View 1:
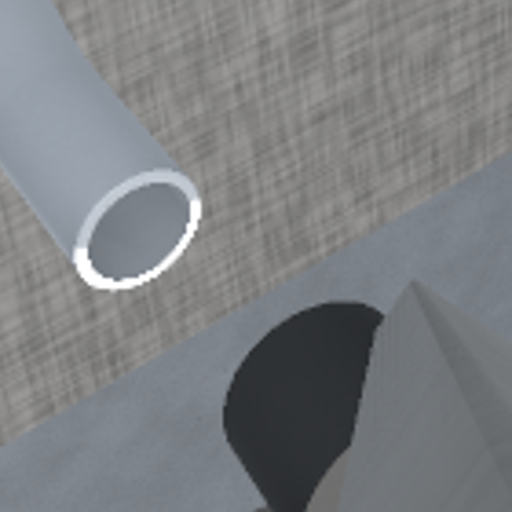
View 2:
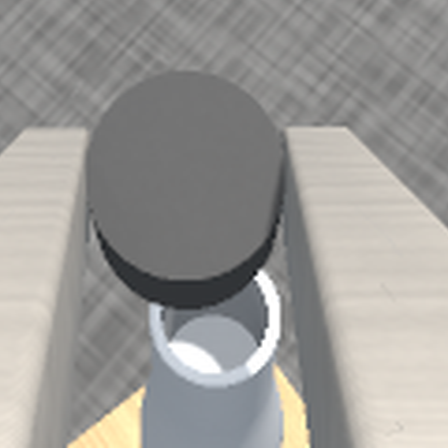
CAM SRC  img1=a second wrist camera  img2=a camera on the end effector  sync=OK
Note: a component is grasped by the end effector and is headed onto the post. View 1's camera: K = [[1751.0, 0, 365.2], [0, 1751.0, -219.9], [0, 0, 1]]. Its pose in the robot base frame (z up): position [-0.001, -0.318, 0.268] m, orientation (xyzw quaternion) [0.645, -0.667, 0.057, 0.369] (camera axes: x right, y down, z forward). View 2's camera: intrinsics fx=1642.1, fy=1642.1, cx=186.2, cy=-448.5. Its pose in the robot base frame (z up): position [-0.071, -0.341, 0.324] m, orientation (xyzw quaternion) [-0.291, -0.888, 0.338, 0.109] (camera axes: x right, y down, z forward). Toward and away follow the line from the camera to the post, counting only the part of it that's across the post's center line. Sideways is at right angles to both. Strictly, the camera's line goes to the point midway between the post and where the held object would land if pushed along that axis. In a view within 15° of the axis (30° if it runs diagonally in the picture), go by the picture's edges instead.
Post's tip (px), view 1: (140, 232)
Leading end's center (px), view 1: (311, 384)
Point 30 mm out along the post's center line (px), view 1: (332, 470)
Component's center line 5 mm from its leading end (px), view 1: (341, 425)
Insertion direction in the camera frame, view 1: [-0.57, -0.40, 0.72]
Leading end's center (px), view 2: (186, 210)
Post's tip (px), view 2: (215, 314)
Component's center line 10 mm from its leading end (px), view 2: (185, 182)
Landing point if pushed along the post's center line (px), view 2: (187, 301)
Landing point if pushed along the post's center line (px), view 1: (166, 210)
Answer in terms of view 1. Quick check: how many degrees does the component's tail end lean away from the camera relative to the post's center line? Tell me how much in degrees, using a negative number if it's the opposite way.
-8
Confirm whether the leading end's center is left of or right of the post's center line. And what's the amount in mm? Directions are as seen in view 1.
Right, 2.8 mm
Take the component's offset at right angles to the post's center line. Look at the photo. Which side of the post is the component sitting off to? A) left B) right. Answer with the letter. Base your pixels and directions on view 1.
B
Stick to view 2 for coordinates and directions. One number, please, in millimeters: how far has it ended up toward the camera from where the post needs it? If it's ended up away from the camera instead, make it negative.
-1.1 mm
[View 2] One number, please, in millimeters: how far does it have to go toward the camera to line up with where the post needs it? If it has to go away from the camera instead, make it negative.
+1.1 mm
